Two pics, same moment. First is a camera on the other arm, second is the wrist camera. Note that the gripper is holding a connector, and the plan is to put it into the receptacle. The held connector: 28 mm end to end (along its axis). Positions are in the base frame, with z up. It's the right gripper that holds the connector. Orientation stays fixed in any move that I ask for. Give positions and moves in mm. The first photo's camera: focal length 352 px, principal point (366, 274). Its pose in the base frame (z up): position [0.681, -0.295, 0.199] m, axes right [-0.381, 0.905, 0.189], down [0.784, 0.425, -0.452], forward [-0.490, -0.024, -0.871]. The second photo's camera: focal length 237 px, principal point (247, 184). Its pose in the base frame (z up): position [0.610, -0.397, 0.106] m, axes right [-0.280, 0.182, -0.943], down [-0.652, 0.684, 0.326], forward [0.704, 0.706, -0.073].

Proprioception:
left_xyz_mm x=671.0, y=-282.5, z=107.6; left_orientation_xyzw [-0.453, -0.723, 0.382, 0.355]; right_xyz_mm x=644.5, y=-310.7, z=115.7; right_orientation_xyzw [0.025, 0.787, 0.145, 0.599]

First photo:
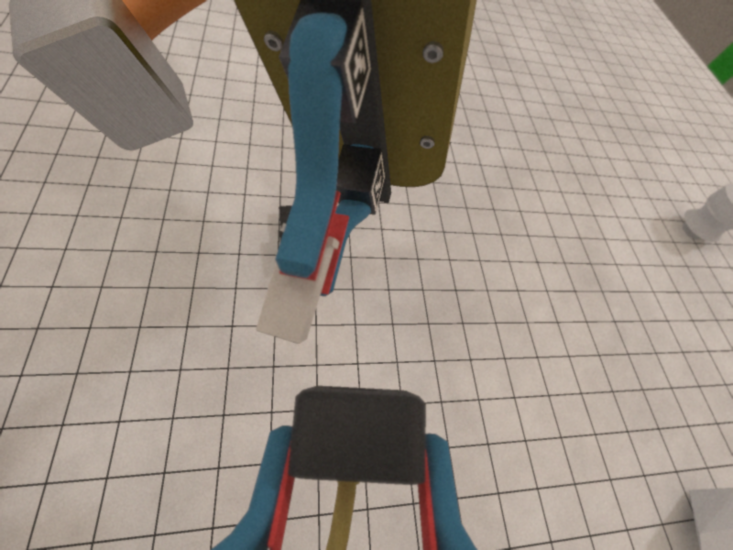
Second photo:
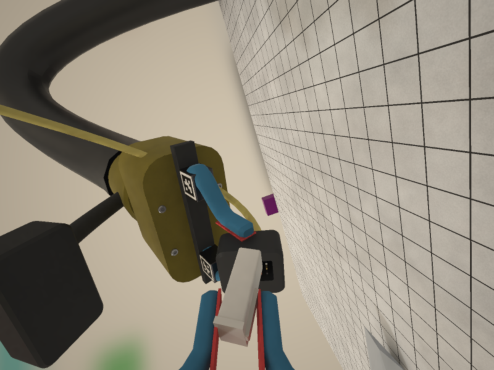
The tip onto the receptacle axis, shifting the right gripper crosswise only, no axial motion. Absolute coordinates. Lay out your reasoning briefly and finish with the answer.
Now at x=644.5, y=-310.7, z=115.7
Move by x=-7.6, y=18.4, z=-0.6
x: 644.5 - 7.6 = 636.9
y: -310.7 + 18.4 = -292.3
z: 115.7 - 0.6 = 115.1
=> x=636.9, y=-292.3, z=115.1
